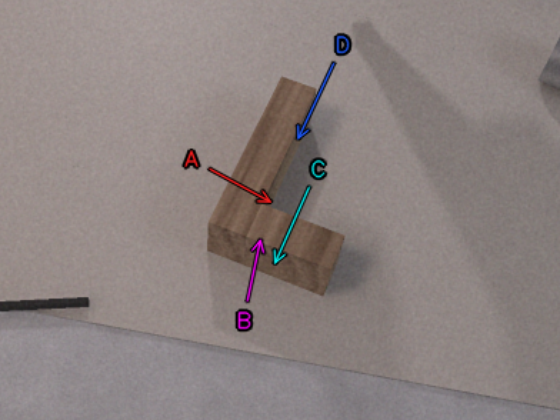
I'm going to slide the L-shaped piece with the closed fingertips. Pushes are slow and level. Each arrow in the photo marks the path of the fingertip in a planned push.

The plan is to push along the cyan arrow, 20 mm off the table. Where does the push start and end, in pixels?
From (309, 187) to (275, 262)

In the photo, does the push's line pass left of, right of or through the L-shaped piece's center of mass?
Right of it

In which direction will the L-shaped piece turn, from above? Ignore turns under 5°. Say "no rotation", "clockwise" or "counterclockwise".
clockwise
